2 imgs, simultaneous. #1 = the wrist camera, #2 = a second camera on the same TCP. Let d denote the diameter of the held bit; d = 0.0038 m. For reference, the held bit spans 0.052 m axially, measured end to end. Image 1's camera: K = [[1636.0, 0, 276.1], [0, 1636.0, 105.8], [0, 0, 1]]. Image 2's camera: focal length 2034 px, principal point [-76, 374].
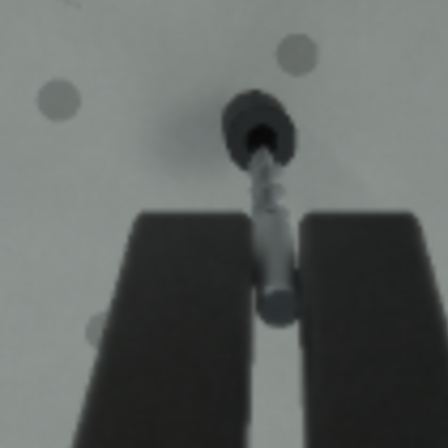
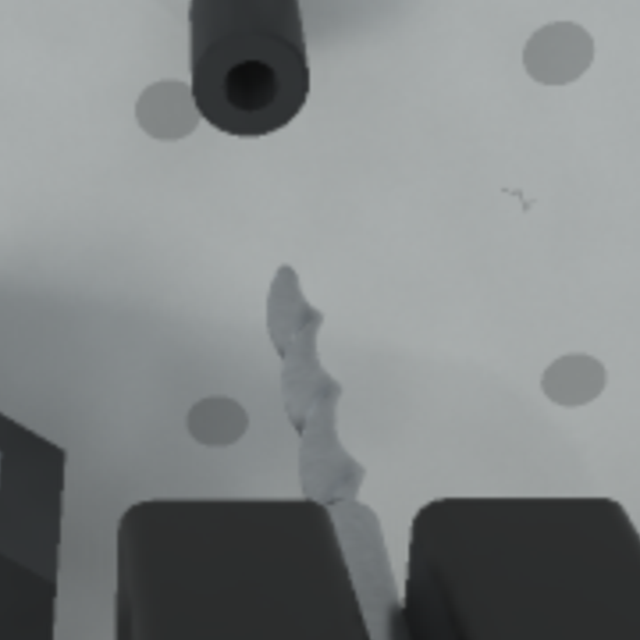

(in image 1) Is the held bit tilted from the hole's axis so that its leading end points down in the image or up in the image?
up

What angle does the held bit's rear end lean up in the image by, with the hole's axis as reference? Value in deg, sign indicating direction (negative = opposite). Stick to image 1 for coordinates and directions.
-3

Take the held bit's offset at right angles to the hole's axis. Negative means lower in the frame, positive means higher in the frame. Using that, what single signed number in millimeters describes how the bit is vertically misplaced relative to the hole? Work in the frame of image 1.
+2.1 mm

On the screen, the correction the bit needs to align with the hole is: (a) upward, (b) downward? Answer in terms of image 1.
(b) downward

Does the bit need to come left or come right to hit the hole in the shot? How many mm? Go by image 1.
Right, 1.5 mm

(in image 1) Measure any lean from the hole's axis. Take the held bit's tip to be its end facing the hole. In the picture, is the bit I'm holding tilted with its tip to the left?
No

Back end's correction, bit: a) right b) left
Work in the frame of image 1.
a
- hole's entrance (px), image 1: [262, 141]
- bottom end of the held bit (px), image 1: [265, 163]
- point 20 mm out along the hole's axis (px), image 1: [274, 168]
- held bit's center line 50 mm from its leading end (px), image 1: [278, 299]
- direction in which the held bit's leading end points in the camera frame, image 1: [-0.03, -0.19, 0.98]
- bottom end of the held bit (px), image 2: [288, 288]
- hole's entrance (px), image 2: [250, 86]
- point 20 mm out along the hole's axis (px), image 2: [261, 203]
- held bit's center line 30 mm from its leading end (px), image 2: [348, 538]
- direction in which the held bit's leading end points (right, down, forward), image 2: [0.05, -0.49, 0.87]
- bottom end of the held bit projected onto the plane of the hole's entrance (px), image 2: [268, 110]
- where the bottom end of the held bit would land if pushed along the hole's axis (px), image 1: [250, 125]

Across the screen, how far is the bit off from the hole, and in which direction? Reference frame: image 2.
1.2 mm to the right

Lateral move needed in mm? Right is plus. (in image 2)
-1.2 mm

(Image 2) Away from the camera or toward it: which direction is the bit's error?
Away from the camera.
